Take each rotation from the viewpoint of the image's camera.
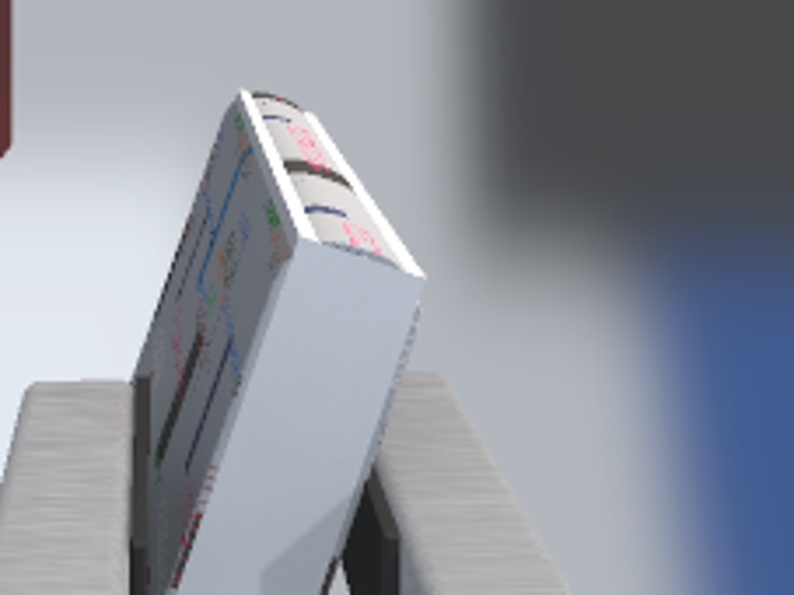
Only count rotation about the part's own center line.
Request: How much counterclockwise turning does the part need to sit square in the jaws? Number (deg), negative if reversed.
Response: +19.4
